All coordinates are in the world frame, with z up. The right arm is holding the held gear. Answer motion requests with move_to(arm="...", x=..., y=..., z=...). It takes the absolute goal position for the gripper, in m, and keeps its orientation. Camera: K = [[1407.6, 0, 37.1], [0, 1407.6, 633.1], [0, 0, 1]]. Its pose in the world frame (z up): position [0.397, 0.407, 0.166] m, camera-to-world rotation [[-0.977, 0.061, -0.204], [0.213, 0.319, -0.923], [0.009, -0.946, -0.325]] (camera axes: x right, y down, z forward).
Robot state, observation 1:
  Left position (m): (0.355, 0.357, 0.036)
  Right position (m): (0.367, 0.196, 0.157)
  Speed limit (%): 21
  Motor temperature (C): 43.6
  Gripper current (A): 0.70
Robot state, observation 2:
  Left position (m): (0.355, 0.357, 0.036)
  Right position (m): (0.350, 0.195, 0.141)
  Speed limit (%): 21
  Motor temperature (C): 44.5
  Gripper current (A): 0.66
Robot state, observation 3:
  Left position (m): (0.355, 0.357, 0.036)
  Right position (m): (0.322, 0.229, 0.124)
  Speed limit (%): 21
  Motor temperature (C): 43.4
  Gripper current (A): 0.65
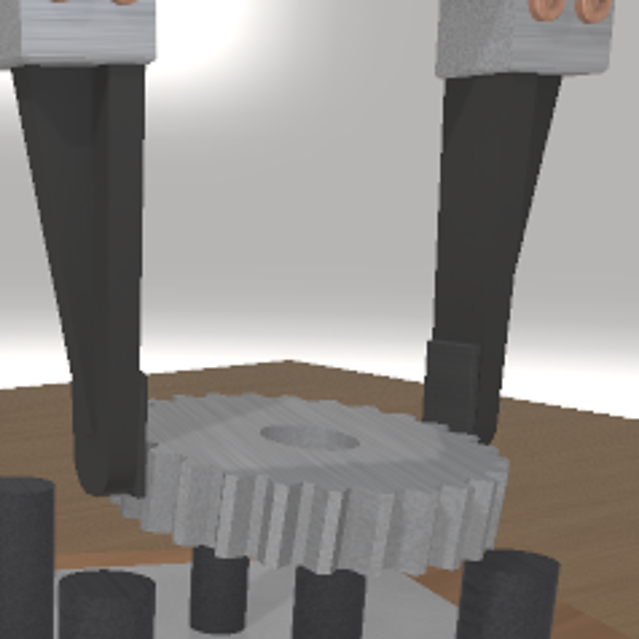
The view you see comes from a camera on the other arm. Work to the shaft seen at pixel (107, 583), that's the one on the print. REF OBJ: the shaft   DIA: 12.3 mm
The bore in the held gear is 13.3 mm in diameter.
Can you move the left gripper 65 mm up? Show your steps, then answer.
Now at (0.355, 0.357, 0.036)
Move by (0.000, 0.000, 0.065)
x: 0.355 + 0.000 = 0.355
y: 0.357 + 0.000 = 0.357
z: 0.036 + 0.065 = 0.101
Answer: move_to(arm="left", x=0.355, y=0.357, z=0.101)
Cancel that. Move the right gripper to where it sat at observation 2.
move_to(arm="right", x=0.350, y=0.195, z=0.141)
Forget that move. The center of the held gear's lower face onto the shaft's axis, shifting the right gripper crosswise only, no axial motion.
move_to(arm="right", x=0.352, y=0.241, z=0.124)
